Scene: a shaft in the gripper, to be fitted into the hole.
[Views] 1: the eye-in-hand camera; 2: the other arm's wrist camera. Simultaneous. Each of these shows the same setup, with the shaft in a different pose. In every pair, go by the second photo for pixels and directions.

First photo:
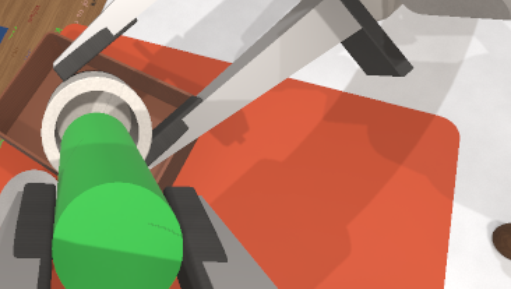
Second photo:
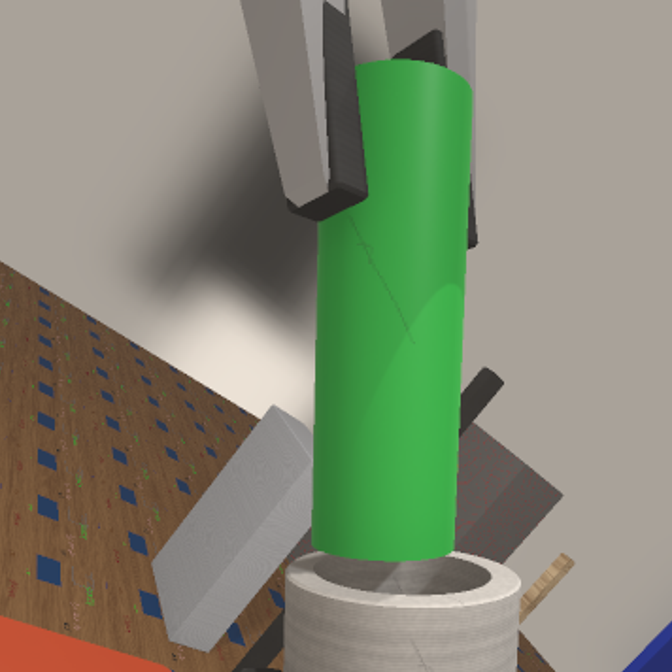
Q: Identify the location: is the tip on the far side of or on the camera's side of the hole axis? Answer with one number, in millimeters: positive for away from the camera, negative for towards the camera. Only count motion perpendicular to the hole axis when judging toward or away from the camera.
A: +3
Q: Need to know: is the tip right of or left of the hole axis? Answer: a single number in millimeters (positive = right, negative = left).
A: -3
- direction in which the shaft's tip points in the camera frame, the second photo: [-0.03, 1.00, 0.09]

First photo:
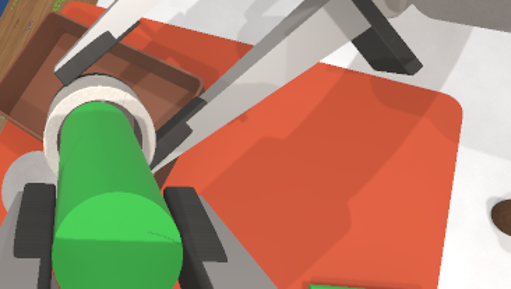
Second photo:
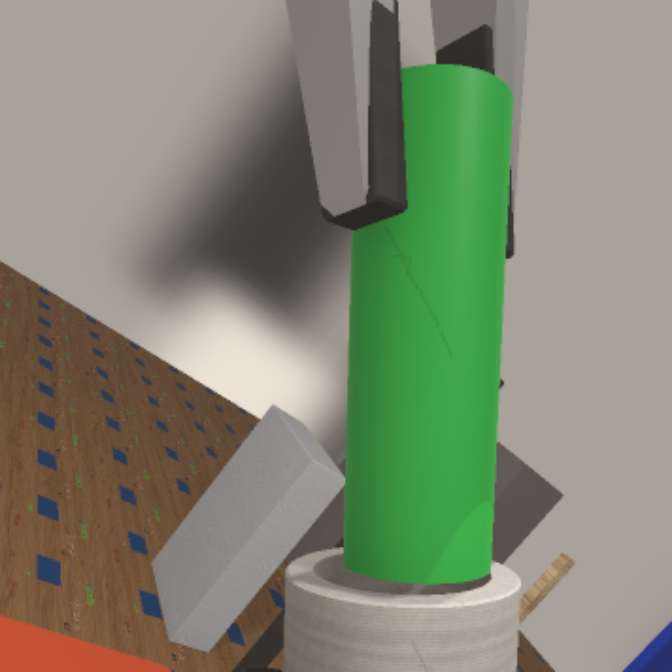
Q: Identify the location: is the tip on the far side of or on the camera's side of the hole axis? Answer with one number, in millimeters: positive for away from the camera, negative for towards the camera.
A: 0
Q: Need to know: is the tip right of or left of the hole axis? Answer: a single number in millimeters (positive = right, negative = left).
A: +2
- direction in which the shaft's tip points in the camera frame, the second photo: [-0.03, 1.00, 0.09]

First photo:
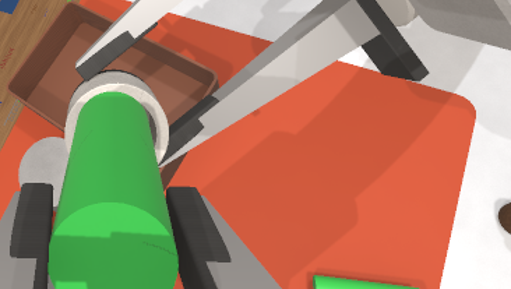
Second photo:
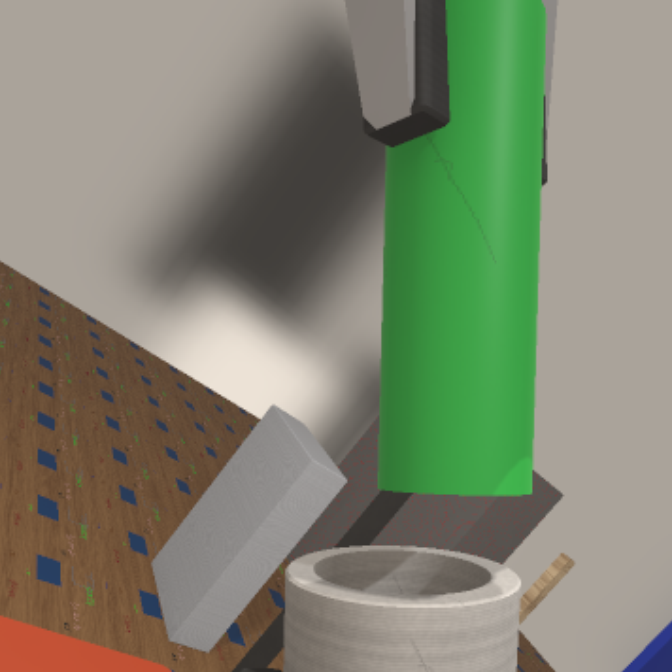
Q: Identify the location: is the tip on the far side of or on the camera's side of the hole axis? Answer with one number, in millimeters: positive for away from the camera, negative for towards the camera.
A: -2
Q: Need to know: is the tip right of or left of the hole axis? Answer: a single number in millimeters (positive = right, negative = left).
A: +7
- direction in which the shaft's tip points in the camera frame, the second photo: [-0.02, 1.00, 0.02]

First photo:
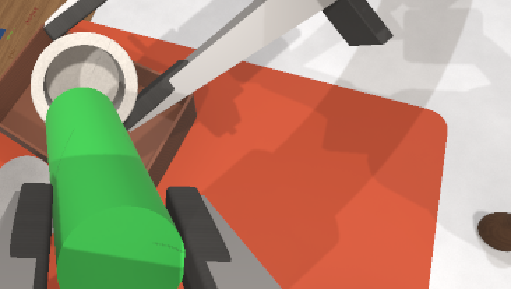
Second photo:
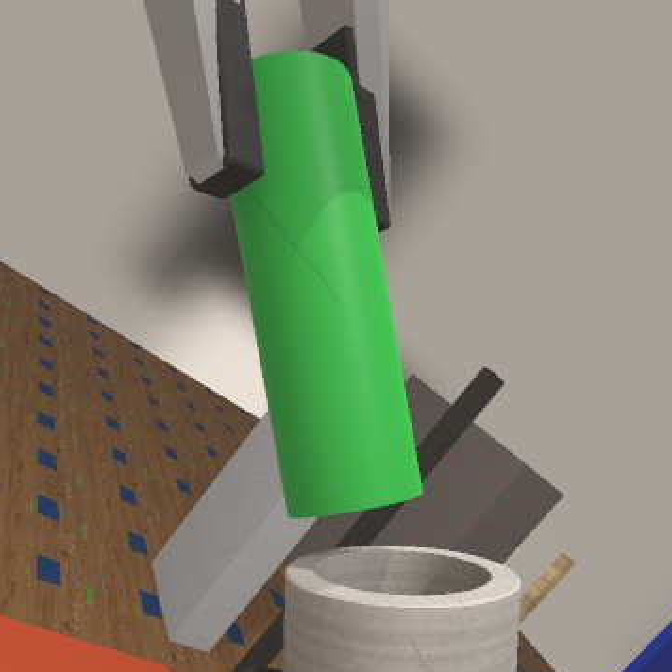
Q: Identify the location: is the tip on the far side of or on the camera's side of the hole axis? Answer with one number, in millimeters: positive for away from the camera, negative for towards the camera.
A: +7
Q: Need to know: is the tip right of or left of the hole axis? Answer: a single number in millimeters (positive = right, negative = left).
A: -8
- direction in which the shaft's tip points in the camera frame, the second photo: [0.17, 0.98, 0.03]

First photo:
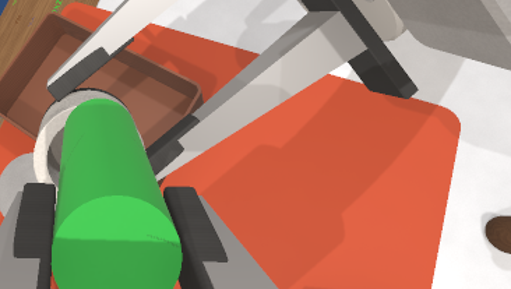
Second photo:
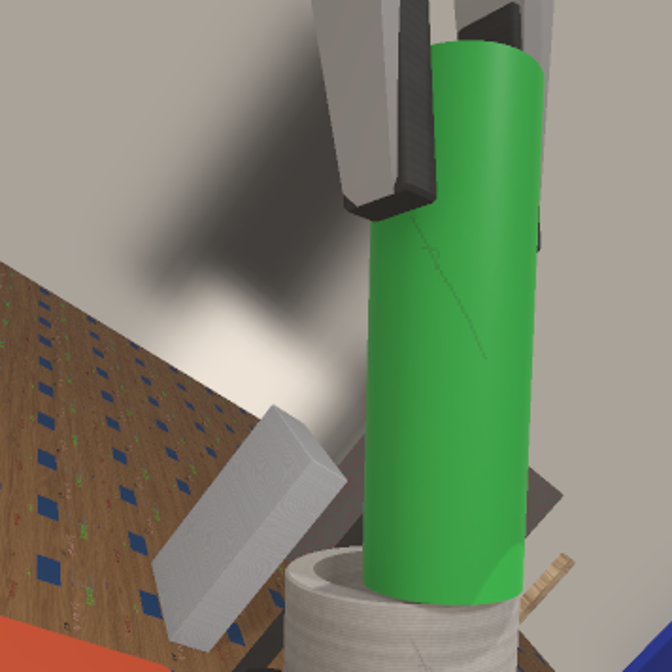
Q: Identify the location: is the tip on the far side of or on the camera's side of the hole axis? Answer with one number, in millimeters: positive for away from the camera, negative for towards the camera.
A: -7
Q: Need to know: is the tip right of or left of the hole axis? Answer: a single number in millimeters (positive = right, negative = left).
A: +6
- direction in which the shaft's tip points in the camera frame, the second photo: [-0.02, 1.00, 0.07]
